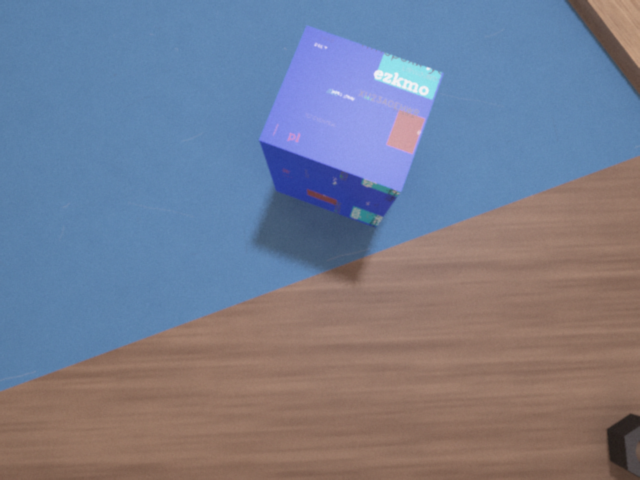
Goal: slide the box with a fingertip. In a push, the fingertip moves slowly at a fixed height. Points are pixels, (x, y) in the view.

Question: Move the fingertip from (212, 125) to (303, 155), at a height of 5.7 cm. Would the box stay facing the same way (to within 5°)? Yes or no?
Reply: No
